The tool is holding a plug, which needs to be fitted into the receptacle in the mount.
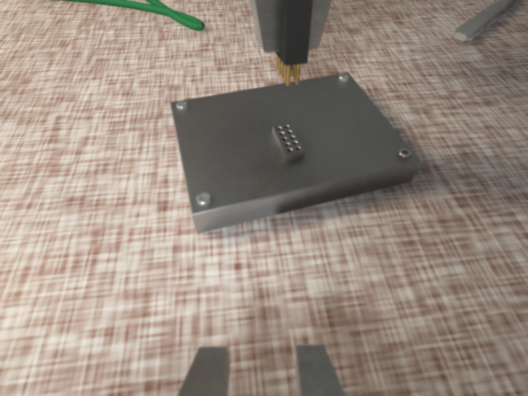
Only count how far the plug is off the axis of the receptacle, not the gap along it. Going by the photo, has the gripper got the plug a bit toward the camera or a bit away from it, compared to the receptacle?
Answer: A bit away from the camera, 6.3 mm.
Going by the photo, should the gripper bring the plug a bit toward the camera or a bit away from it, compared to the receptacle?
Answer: A bit toward the camera, 6.3 mm.
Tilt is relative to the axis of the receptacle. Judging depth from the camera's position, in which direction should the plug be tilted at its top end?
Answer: Toward the camera's position
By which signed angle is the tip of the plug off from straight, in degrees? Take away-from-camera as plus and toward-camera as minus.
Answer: -8°
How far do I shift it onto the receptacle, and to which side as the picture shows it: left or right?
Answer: 2.3 mm to the right
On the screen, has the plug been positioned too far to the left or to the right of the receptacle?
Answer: It has been positioned too far to the left.
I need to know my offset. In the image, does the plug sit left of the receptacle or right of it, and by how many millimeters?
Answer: Left of it, 2.3 mm
